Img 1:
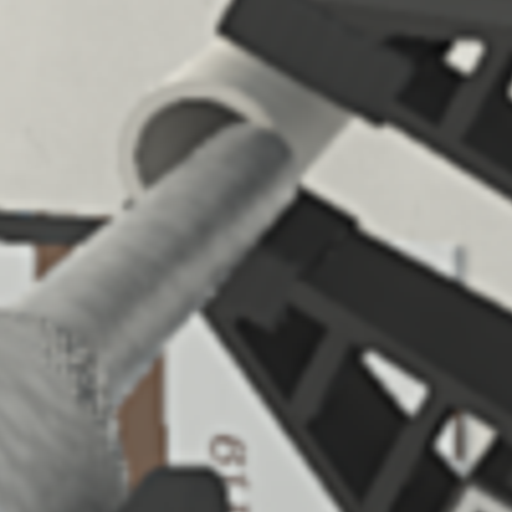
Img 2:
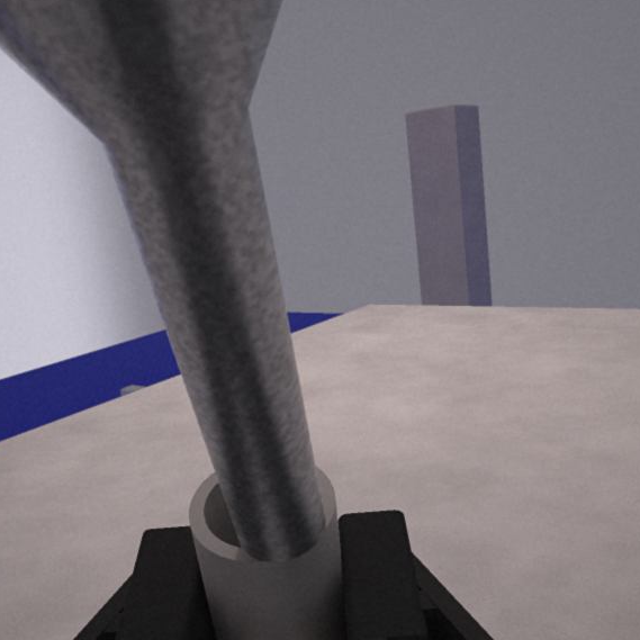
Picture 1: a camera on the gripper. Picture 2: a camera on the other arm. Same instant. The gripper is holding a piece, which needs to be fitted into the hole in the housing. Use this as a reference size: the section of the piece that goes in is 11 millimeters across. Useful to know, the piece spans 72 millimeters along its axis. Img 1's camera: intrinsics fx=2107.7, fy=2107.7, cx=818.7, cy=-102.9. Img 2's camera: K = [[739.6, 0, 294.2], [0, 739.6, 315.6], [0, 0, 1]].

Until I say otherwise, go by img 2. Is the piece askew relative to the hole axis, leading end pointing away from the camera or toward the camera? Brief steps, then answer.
Leading end at (281, 527)
30 mm back along its center line: (209, 253)
If it were straight, that would be at (241, 253)
The difference has a component of 6.5 px away from the camera
At about 5.31 px/mm, that's 6.5 / 5.31 = 1.2 mm
Its back end leans asin(1.2 / 30) = 2° that way, so its leading end points toward the camera
Final answer: toward

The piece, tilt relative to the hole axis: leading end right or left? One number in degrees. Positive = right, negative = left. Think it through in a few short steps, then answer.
Leading end at (281, 527)
30 mm back along its center line: (209, 253)
If it were straight, that would be at (241, 253)
The difference has a component of 31.8 px left
At about 12.69 px/mm, that's 31.8 / 12.69 = 2.5 mm
Its back end leans asin(2.5 / 30) = 5° that way, so its leading end points right
Final answer: +5

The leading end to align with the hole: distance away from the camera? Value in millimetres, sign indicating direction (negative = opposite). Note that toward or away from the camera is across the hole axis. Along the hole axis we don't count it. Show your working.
Img 2: leading end at (281, 527), hole at (262, 503)
Img 1: leading end at (252, 169), hole at (200, 161)
Let g be the gap along the axis, d the offset away from img 2's camera, and s the offset to the right in img 2
s ≈ 1.6 mm
In img 2 it looks -2.6 mm out along the axis: 0.72 g + 0.69 d - 0.01 s = -2.6
In img 1 it looks 3.7 mm across the axis (down is positive): -0.9 d - 0.44 s = 3.7
Solving: g = 1.1 mm, d = -4.9 mm
Final answer: +4.9

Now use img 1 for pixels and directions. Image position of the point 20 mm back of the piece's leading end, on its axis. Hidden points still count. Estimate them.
(158, 262)

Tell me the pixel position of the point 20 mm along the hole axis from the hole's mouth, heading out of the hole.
(116, 239)

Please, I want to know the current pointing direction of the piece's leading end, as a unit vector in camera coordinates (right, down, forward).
[0.12, -0.25, 0.96]

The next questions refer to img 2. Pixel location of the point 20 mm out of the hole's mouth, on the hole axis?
(235, 343)

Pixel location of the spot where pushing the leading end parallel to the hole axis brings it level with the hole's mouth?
(283, 534)

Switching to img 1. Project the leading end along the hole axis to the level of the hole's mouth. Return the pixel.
(255, 165)
